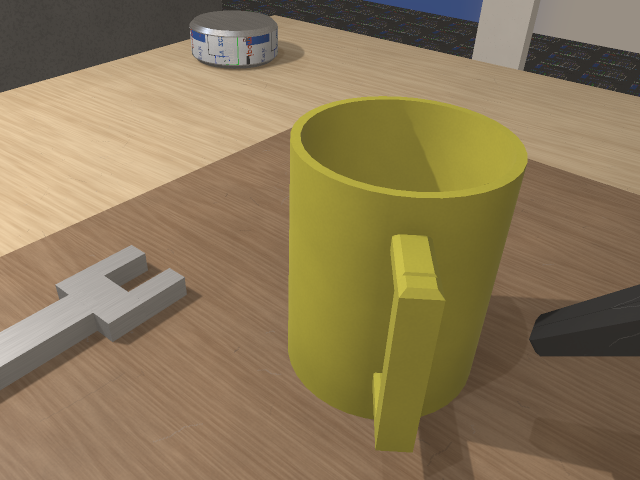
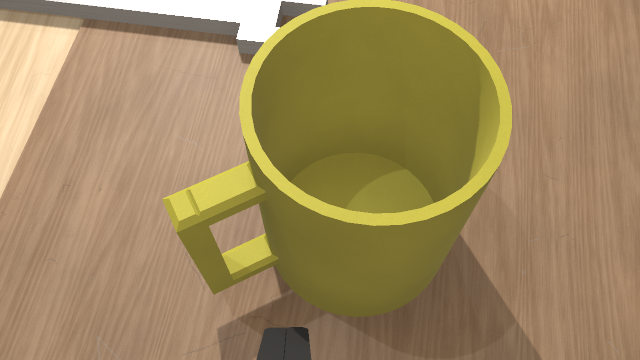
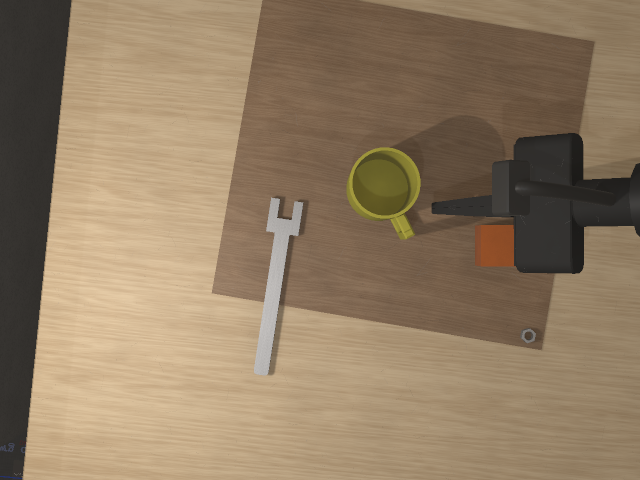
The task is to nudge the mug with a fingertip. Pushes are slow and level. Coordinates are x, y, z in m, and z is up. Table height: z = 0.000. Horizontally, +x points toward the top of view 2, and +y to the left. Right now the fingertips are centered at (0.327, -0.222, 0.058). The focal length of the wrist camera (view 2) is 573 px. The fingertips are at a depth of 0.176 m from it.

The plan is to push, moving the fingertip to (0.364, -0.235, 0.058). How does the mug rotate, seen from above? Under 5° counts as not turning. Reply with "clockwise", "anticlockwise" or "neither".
neither

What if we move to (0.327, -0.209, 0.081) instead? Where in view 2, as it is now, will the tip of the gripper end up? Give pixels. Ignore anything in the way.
(235, 315)

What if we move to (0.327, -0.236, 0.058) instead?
(333, 334)

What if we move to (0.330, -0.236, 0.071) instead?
(334, 315)

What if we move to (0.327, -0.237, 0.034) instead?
(333, 348)
